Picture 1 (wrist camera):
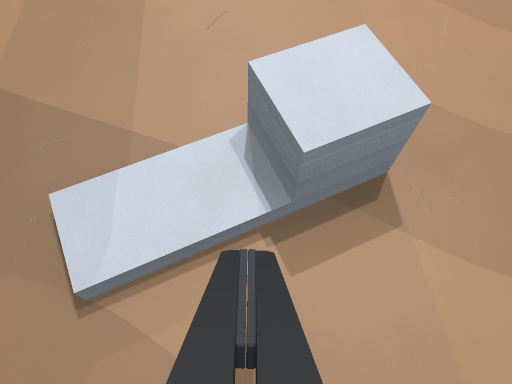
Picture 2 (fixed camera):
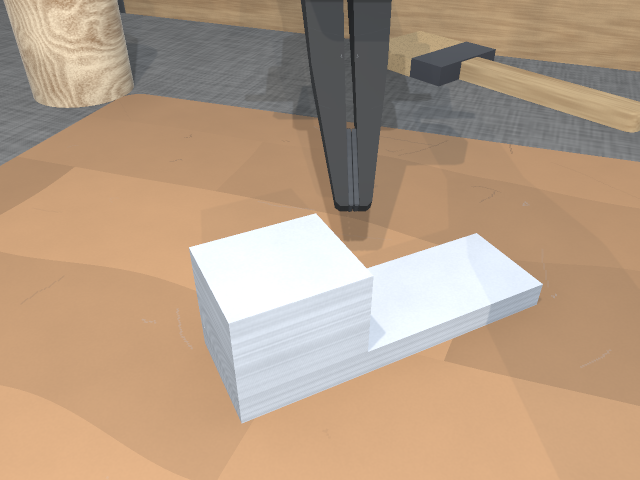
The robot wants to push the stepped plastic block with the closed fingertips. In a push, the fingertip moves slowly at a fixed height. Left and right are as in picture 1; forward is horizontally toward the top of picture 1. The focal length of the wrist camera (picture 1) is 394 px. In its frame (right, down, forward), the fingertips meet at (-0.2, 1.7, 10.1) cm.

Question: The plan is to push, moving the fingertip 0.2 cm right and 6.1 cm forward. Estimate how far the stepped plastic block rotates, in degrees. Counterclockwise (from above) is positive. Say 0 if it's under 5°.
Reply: -7
